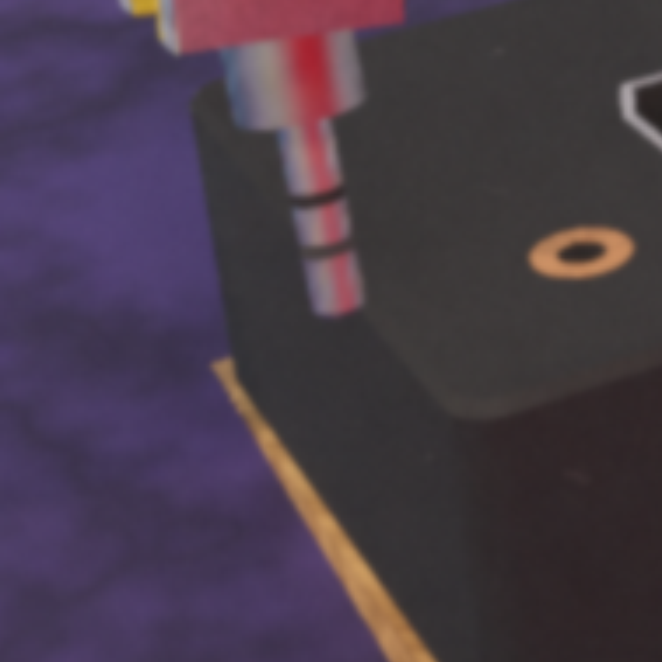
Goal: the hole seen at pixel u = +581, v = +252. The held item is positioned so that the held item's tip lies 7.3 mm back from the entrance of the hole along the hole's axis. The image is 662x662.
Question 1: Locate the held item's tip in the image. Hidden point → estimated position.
[340, 311]

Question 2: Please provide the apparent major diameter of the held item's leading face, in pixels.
37 px

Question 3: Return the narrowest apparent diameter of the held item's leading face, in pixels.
12 px

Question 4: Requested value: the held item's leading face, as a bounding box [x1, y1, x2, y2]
[322, 304, 359, 318]

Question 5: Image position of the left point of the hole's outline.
[555, 256]

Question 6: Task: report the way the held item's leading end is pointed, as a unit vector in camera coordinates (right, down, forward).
[0.17, 0.97, 0.16]

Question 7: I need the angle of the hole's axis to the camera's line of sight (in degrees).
63.4°

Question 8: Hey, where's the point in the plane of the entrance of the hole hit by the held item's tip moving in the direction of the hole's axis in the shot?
[356, 409]

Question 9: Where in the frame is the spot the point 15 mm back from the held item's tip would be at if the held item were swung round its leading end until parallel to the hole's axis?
[308, 102]

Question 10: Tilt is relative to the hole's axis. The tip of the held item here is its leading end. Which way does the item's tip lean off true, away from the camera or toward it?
Toward

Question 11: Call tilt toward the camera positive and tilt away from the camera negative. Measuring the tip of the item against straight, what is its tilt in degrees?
+8.6°

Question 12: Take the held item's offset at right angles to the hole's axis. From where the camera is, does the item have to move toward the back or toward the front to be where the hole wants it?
back
